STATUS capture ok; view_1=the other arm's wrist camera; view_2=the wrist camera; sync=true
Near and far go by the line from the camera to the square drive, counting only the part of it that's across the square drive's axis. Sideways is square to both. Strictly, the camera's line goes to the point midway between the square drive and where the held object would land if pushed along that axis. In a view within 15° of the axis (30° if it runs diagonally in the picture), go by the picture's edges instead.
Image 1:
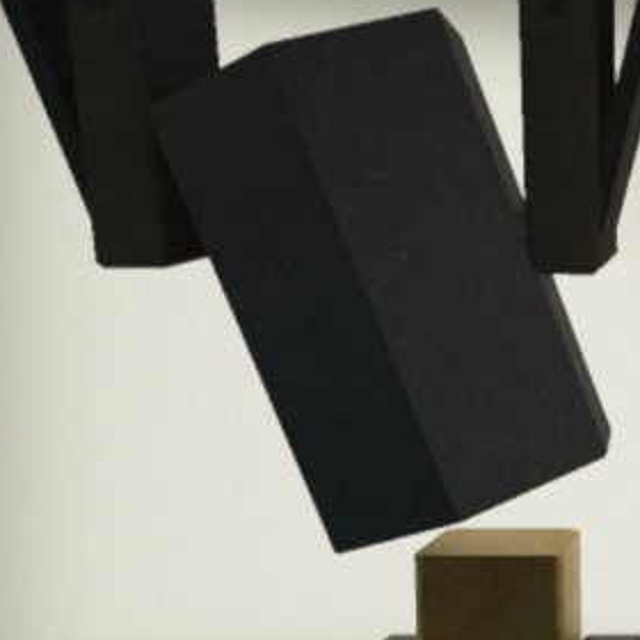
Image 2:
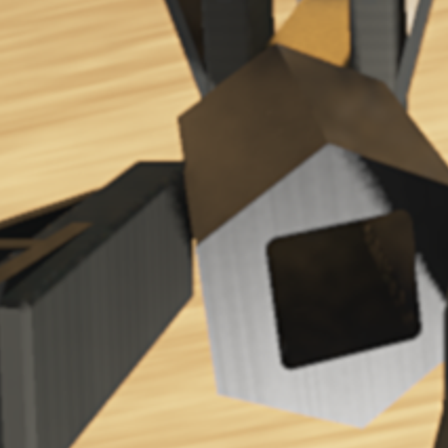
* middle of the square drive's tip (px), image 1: x=501, y=541
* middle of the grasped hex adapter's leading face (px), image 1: x=483, y=490
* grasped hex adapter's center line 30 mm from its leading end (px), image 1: x=354, y=169
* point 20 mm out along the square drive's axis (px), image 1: x=495, y=317
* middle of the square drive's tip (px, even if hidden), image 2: x=284, y=135
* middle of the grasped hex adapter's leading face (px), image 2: x=290, y=153
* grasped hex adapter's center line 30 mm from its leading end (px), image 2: x=330, y=252
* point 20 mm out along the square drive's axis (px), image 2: x=243, y=205
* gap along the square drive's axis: 4.5 mm
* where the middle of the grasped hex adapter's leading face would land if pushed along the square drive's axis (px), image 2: x=297, y=138
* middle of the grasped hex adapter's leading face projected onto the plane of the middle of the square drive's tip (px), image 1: x=484, y=540
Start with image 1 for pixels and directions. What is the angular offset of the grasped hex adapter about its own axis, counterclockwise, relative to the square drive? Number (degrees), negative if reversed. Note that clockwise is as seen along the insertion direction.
+4
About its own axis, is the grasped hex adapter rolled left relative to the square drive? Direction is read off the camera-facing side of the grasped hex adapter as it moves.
no
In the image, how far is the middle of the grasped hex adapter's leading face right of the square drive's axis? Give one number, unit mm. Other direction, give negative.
-1.5
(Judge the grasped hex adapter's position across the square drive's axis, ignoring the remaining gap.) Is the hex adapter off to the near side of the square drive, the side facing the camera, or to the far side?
far
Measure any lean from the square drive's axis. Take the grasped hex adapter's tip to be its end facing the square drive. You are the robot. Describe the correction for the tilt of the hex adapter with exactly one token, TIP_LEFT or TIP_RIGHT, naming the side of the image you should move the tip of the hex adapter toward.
TIP_LEFT
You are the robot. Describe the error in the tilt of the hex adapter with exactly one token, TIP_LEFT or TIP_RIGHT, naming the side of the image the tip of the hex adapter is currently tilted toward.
TIP_RIGHT
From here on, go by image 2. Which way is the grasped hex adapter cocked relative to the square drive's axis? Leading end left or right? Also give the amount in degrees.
left, 15°
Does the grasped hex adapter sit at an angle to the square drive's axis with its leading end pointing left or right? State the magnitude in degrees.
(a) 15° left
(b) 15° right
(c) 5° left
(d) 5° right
a
